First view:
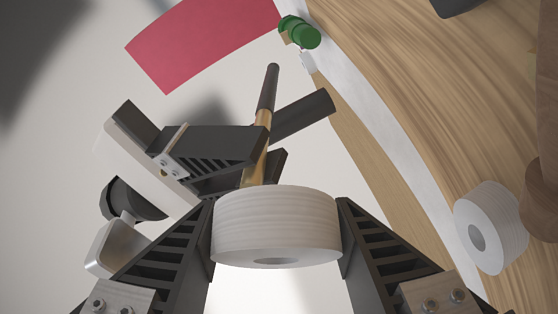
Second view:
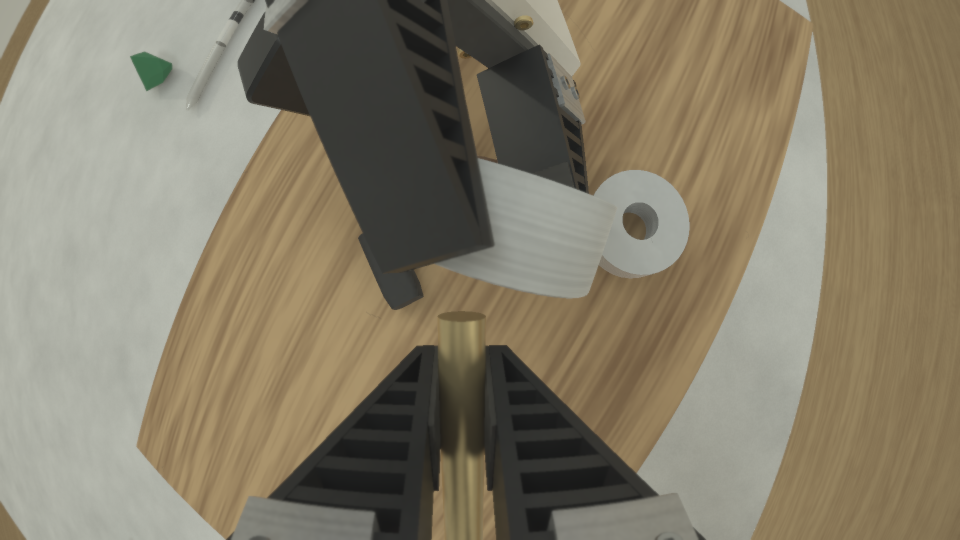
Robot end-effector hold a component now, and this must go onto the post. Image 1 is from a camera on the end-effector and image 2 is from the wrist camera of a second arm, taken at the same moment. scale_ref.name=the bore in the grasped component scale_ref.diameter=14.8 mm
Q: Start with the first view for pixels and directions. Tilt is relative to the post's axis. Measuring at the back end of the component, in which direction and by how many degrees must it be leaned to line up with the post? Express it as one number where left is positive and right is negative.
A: +6°

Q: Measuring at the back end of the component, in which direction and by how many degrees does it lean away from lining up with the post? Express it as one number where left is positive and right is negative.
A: -6°

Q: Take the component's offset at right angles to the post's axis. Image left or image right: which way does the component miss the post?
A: Image right

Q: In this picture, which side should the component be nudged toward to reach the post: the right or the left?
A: It should be nudged toward the left.

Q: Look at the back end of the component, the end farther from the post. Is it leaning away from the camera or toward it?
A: Away

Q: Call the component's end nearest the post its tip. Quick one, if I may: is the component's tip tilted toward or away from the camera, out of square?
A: Toward

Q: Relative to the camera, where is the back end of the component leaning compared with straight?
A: Away from the camera

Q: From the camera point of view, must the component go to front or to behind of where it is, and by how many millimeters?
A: To behind, 2 mm
